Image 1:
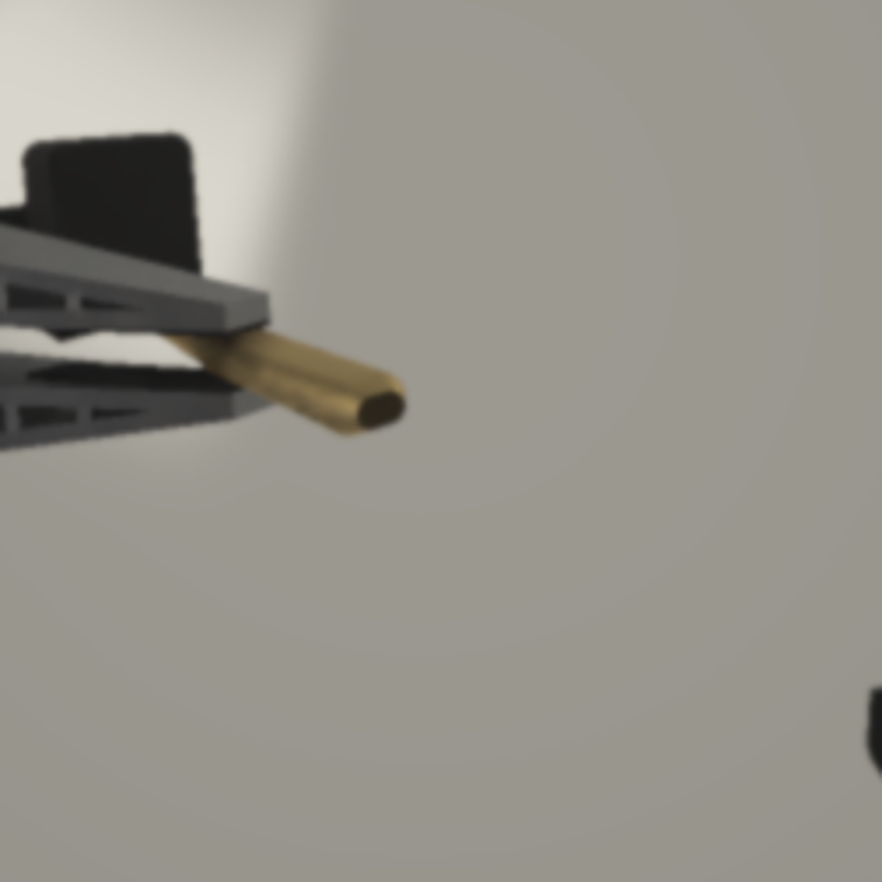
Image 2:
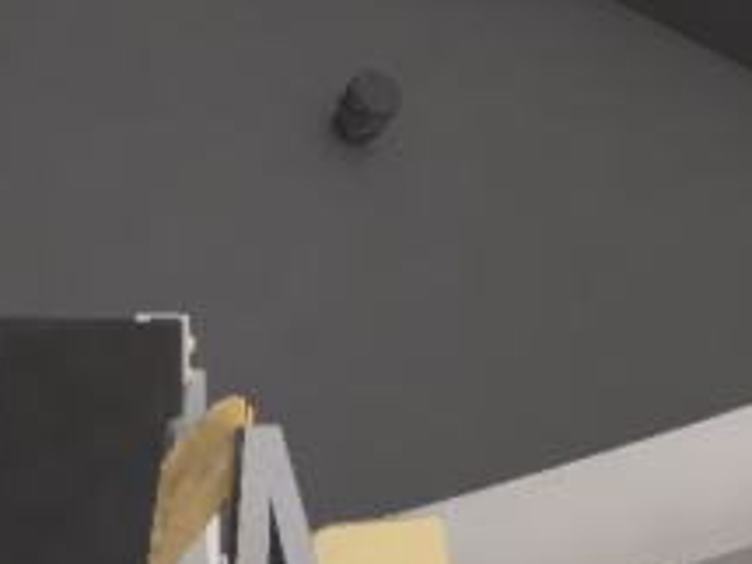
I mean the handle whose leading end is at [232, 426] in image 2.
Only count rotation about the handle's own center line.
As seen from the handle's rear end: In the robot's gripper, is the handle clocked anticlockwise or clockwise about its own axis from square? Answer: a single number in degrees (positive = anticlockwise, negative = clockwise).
-8

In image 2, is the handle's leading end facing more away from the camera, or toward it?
Away

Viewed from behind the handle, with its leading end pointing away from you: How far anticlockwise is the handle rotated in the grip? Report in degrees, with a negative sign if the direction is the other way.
-8
